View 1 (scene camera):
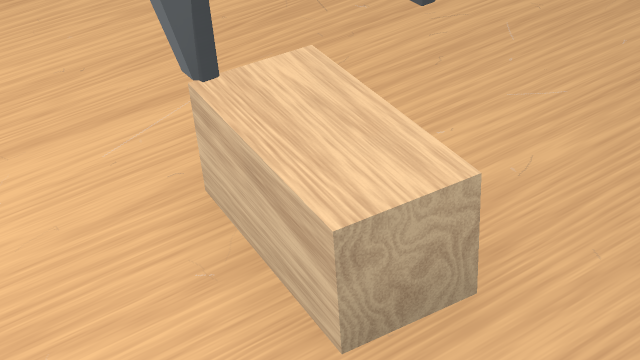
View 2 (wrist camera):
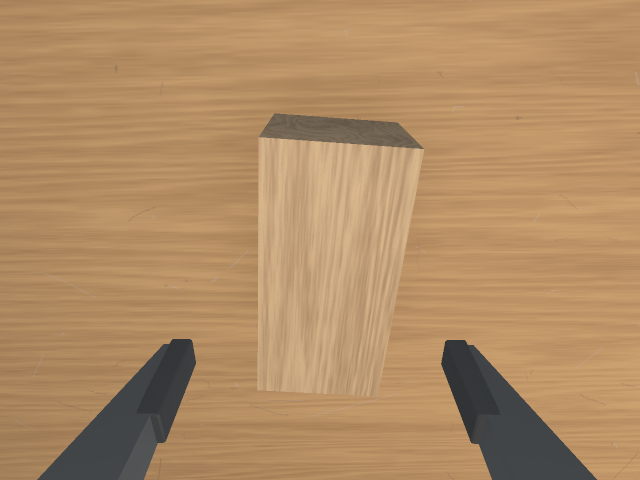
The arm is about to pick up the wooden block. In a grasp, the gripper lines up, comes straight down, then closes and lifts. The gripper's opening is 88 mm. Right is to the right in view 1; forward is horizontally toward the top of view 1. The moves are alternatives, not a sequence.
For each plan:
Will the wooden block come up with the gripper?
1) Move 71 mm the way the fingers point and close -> Yes
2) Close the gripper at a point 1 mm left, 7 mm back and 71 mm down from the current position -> Yes
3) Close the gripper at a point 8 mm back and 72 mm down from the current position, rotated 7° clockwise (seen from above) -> Yes
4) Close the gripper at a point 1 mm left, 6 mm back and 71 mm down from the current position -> Yes
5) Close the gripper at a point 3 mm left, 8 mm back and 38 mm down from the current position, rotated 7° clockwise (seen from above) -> Yes
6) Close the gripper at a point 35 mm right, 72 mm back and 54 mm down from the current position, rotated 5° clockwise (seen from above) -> No
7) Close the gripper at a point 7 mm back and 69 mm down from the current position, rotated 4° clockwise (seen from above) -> Yes
